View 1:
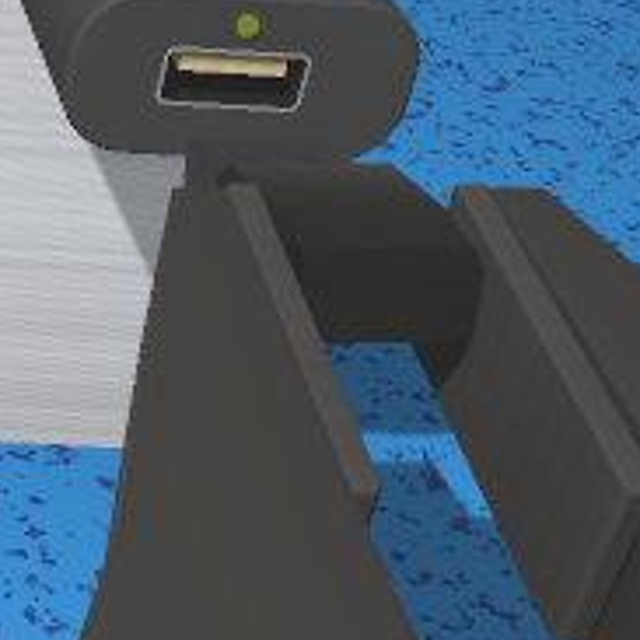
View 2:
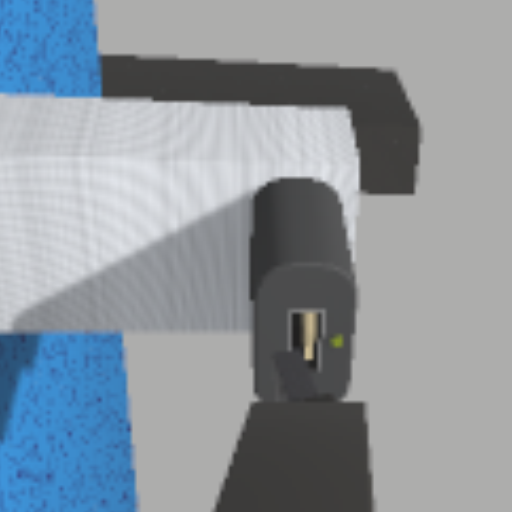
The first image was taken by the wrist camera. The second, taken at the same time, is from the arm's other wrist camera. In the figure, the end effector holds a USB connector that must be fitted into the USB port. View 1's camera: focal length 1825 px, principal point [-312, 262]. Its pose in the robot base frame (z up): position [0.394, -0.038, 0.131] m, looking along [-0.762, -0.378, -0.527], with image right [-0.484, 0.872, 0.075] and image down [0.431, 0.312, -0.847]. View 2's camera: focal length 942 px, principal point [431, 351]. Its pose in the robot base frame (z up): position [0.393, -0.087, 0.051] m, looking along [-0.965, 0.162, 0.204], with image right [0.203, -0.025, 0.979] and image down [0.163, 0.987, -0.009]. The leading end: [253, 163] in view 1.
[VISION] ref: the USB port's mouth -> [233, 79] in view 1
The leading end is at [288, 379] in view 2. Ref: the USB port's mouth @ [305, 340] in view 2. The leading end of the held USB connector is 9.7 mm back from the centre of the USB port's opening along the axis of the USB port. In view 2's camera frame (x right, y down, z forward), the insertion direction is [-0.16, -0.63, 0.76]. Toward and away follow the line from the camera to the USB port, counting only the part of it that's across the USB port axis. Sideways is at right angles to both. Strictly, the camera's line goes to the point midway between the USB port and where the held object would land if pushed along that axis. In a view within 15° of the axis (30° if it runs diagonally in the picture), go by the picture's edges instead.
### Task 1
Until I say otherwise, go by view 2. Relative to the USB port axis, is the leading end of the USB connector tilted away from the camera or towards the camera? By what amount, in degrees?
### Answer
towards, 1.3 deg
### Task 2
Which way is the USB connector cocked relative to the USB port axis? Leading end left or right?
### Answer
left
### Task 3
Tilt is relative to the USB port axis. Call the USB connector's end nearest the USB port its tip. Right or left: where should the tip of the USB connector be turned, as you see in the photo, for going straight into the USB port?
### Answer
right
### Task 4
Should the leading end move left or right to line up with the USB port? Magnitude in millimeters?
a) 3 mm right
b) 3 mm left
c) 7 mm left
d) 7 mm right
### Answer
a
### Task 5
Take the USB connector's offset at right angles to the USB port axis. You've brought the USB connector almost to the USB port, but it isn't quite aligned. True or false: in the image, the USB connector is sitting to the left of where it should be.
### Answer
True
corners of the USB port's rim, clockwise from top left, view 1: [170, 49], [308, 58], [294, 108], [158, 100]
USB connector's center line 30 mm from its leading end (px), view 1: [387, 294]
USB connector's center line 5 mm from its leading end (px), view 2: [295, 400]
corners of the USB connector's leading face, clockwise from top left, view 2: [271, 352], [300, 346], [303, 404], [275, 409]
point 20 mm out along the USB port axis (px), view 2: [313, 424]
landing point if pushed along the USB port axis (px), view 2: [285, 340]
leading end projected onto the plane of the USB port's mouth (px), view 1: [224, 111]
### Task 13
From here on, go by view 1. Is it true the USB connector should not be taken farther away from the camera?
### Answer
Yes
